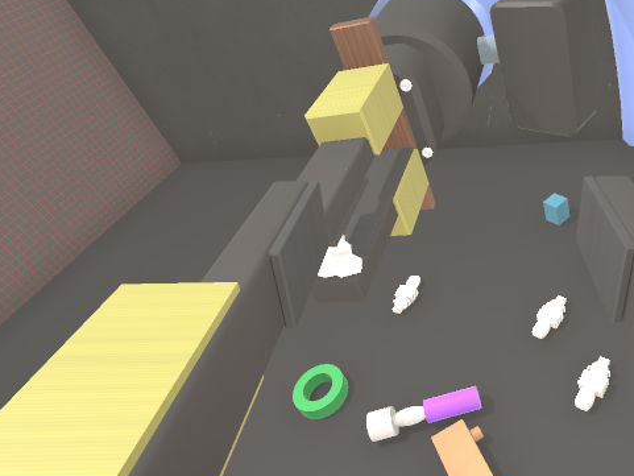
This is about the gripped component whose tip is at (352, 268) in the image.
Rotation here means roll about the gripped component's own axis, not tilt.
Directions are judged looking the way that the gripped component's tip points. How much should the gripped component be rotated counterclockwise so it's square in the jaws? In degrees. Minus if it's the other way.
-31
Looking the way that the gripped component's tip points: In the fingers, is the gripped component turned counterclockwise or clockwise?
Counterclockwise
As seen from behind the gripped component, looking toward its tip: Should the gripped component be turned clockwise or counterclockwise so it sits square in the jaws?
Clockwise
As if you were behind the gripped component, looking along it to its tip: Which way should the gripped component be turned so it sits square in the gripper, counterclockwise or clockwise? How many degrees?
Clockwise, 31 deg
